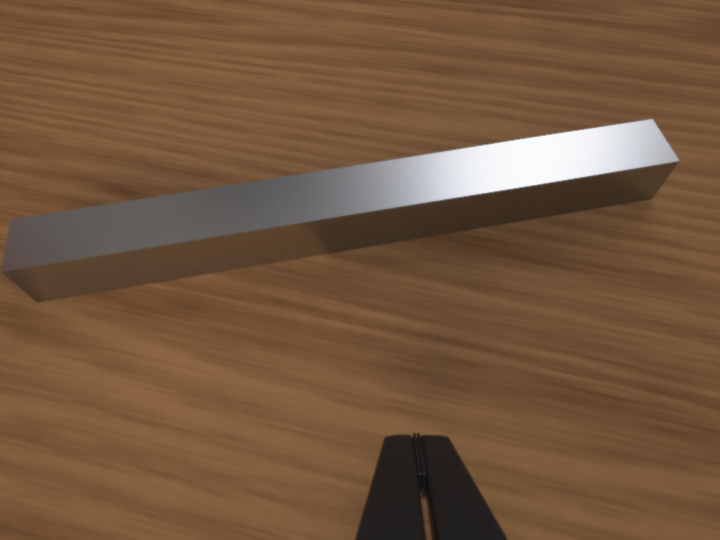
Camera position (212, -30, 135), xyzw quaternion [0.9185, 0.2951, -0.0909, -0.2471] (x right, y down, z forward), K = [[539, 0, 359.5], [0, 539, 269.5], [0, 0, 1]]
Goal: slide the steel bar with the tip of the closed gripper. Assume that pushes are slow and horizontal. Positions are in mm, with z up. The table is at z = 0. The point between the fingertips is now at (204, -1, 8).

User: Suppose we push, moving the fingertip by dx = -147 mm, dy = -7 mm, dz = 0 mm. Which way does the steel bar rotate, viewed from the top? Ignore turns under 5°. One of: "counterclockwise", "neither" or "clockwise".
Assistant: clockwise

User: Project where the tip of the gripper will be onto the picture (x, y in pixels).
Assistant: (5, 179)

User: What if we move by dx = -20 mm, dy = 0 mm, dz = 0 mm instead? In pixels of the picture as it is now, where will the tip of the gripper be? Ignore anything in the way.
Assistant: (347, 394)

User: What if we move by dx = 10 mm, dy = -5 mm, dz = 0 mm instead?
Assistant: (443, 490)

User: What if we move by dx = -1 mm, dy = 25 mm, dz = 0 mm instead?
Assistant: (466, 356)
